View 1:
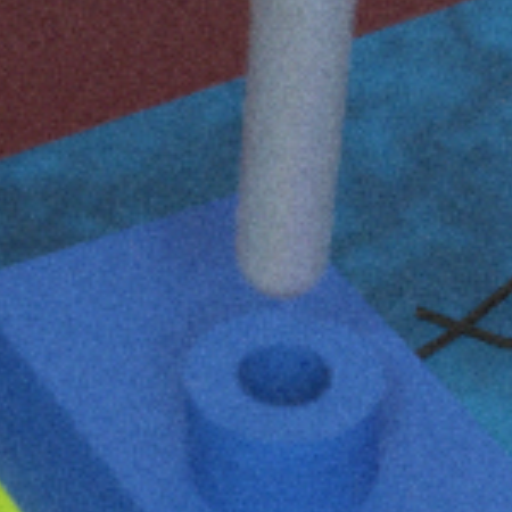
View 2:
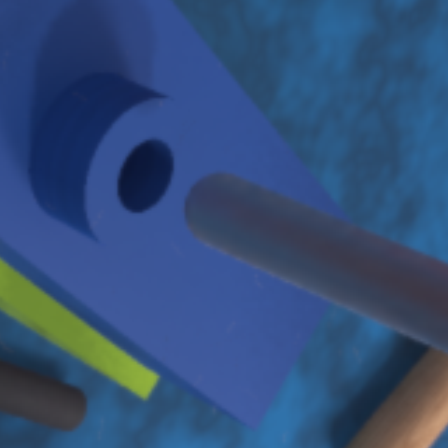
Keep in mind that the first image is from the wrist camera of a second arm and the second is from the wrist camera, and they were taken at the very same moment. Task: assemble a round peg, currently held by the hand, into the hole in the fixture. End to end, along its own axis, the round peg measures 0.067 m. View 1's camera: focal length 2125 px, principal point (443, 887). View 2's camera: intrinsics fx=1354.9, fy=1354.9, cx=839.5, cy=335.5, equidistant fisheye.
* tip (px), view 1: (279, 288)
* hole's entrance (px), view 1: (284, 375)
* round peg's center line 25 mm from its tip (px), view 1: (301, 27)
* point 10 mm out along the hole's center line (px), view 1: (286, 283)
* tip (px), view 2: (194, 198)
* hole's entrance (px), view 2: (145, 175)
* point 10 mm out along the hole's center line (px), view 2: (206, 205)
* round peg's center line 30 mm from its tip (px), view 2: (418, 295)
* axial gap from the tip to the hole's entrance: 8.9 mm
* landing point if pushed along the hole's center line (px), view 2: (141, 172)
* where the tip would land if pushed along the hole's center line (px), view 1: (277, 369)
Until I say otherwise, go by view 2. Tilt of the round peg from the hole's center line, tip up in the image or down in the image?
down
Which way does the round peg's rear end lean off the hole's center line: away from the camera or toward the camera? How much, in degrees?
away, 3 degrees
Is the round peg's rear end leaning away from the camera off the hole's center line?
yes
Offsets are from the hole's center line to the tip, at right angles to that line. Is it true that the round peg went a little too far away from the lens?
No
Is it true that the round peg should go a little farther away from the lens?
Yes
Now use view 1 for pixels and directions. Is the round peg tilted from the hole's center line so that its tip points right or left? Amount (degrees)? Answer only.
left, 3 degrees
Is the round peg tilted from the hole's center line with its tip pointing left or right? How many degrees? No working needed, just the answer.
left, 3 degrees
